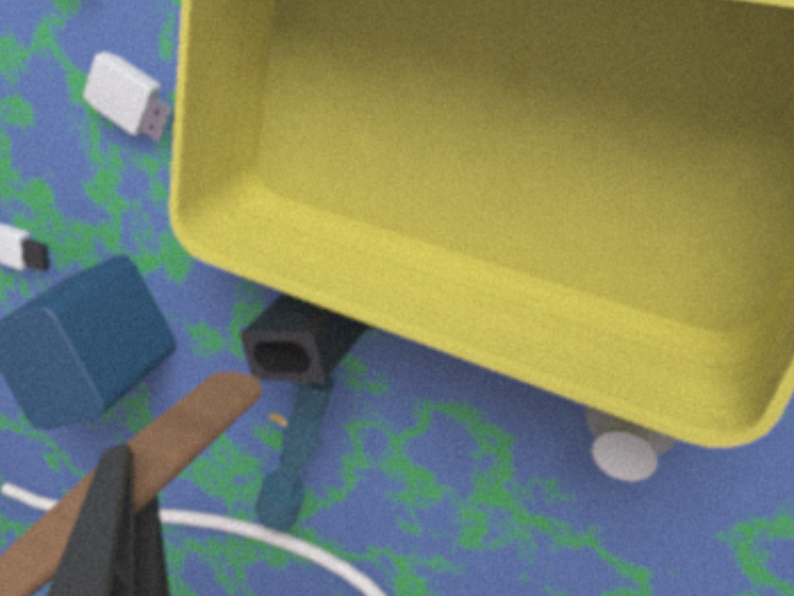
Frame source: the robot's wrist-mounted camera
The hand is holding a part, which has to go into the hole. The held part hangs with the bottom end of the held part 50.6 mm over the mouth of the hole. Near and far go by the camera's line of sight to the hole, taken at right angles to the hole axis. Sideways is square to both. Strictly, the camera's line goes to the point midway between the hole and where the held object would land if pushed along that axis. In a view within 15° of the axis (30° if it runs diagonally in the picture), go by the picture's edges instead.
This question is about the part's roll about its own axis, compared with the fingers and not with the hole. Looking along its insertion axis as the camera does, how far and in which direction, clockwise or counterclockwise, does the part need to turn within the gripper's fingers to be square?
It needs to turn 14° counterclockwise in the fingers.

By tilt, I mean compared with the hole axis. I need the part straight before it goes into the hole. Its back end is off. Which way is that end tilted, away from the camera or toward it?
Toward the camera.

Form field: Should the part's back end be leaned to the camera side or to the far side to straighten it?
The back end should be leaned 6° to the far side.

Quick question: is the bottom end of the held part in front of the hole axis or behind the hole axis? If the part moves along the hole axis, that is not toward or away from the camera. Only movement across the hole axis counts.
In front

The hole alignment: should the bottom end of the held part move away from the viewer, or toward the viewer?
Away

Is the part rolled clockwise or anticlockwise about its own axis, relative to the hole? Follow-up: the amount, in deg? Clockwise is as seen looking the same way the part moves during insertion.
13° clockwise

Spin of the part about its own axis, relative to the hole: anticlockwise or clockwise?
Clockwise
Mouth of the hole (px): (281, 357)
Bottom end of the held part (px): (243, 379)
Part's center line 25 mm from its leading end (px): (186, 428)
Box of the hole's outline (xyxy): [253, 340, 310, 373]
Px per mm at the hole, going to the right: 3.4
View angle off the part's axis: 38°
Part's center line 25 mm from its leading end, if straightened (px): (184, 440)
